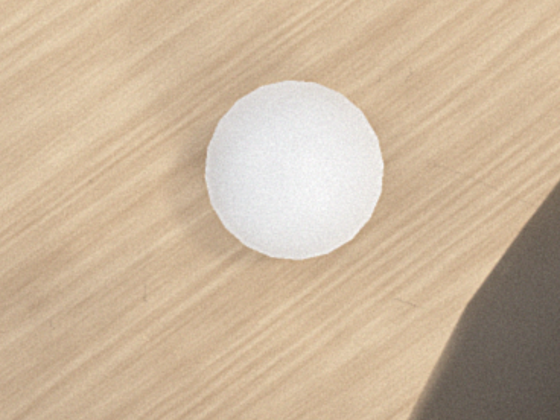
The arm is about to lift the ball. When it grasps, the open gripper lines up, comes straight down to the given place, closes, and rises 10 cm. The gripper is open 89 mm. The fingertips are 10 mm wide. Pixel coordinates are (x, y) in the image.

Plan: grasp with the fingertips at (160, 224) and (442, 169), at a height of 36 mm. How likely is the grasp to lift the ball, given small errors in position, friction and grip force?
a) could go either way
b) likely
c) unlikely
a
